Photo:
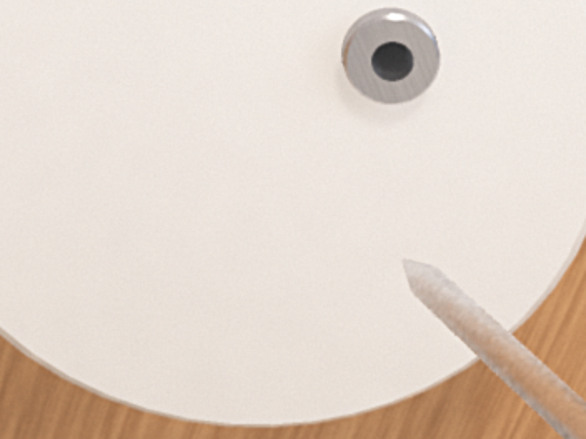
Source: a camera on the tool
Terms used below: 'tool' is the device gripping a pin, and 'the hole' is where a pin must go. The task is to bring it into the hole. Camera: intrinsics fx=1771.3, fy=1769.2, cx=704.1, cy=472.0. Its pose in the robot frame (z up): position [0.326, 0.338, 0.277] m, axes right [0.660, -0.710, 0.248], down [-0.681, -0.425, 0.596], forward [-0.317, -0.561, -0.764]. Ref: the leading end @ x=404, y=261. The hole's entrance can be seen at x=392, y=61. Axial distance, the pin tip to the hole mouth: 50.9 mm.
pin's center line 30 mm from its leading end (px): x=540, y=387
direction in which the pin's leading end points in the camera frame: [-0.53, -0.47, 0.71]
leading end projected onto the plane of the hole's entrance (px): x=355, y=54
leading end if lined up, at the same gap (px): x=448, y=268
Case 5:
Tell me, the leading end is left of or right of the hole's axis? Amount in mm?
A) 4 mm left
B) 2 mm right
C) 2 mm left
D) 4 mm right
A
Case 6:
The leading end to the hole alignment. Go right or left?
right
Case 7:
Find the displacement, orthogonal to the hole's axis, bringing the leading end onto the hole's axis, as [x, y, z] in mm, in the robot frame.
[1.9, -4.3, 0.0]
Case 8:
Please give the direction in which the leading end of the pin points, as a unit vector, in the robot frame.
[-0.26, 0.17, -0.95]
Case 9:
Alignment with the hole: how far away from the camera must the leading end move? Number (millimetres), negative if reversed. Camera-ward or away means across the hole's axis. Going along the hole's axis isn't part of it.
2
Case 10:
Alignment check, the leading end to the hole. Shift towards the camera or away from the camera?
away
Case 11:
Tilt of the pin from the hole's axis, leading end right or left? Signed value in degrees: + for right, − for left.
-18
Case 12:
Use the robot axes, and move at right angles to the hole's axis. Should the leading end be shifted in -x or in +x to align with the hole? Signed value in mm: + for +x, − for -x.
2
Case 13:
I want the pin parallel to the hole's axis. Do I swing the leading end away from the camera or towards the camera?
towards
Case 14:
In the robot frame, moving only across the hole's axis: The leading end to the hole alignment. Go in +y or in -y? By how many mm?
-y, 4 mm
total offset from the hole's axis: 5 mm
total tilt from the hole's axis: 18°
